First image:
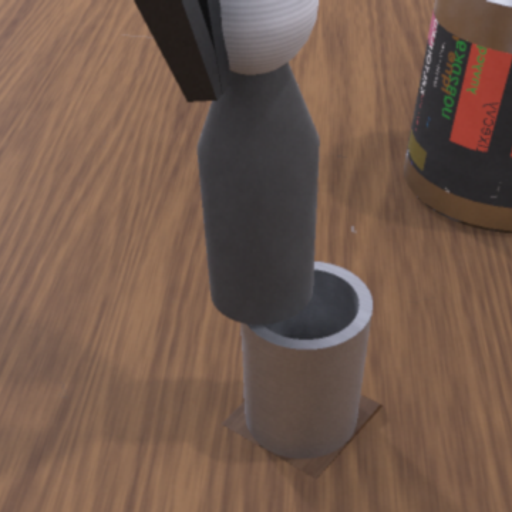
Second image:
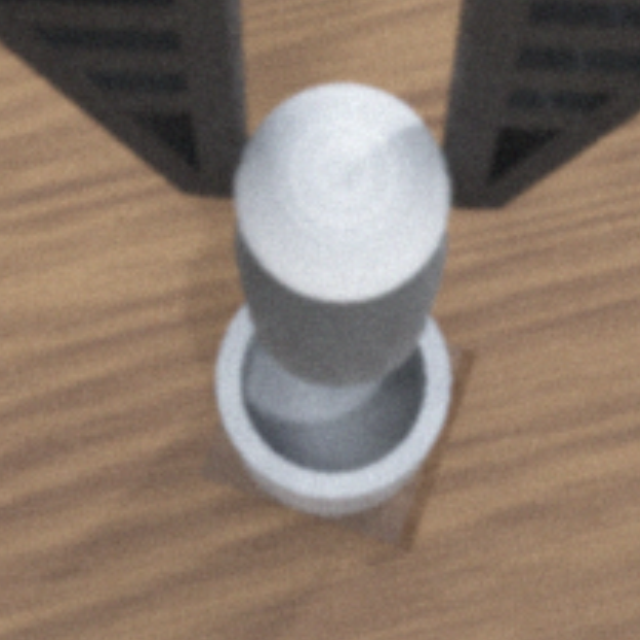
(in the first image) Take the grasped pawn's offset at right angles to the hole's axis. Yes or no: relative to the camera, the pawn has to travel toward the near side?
Yes
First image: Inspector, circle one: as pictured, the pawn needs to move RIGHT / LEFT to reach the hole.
Right
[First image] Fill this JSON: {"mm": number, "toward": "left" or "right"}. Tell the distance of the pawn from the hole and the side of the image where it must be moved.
{"mm": 8, "toward": "right"}
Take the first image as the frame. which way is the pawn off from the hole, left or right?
left
